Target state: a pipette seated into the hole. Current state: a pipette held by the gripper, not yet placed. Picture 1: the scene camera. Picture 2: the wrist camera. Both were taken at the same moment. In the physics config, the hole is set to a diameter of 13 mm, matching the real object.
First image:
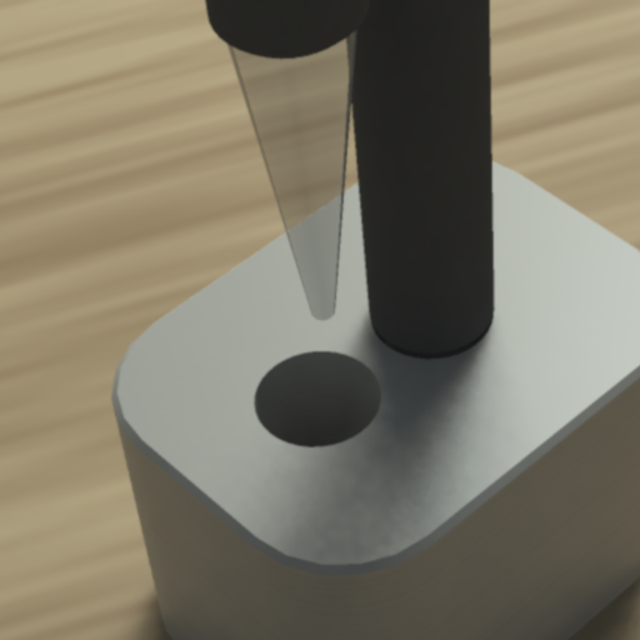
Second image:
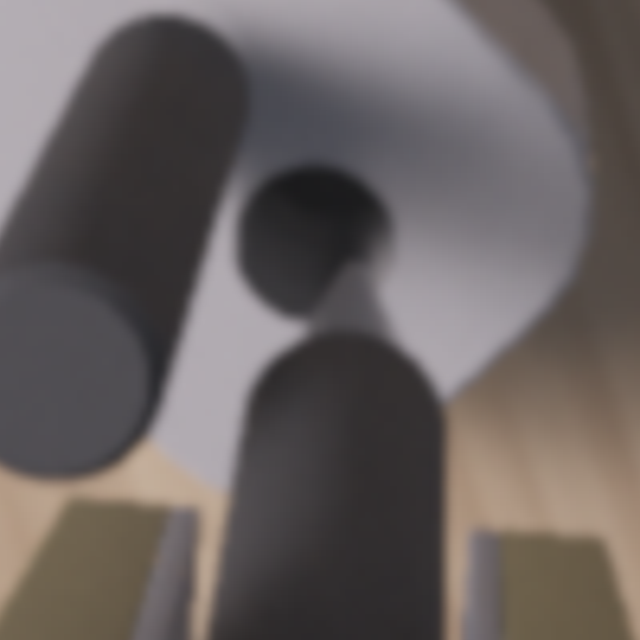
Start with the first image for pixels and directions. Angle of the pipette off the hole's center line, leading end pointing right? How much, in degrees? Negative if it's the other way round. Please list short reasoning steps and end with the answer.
Leading end at (323, 311)
30 mm back along its center line: (295, 66)
If it were straight, that would be at (296, 62)
The difference has a component of 1.5 px left
At about 12.06 px/mm, that's 1.5 / 12.06 = 0.1 mm
Its tail end leans asin(0.1 / 30) = 0° that way
=> 0
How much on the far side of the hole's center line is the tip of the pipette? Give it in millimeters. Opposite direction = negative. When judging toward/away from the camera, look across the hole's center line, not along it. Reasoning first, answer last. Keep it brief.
The first image: leading end at (323, 311), hole at (317, 398)
The second image: leading end at (356, 277), hole at (314, 244)
Let g be the gap along the axis, d the offset away from the first image's camera, and s the offset to the right in the first image
s ≈ 1.5 mm
In the first image it looks 8.0 mm out along the axis: 0.66 g + 0.75 d = 8.0
In the second image it looks 3.4 mm across the axis (right is positive): -0.96 d - 0.3 s = 3.4
Solving: g = 16.7 mm, d = -4.0 mm
=> -4.0
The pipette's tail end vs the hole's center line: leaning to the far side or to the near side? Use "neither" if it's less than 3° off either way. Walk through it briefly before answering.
Leading end at (323, 311)
30 mm back along its center line: (295, 66)
If it were straight, that would be at (296, 62)
The difference has a component of 3.3 px to the near side
At about 7.71 px/mm, that's 3.3 / 7.71 = 0.4 mm
Its tail end leans asin(0.4 / 30) = 1° that way, so its leading end points to the far side
=> neither
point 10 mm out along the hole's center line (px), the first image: (309, 331)
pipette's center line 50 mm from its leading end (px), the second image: (338, 497)
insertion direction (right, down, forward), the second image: [0.05, -0.36, 0.93]
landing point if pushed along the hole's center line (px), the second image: (364, 221)
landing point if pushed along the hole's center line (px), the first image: (335, 426)
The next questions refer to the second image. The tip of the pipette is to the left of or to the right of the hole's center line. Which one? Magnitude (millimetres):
right, 3.9 mm
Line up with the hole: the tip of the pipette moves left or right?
left
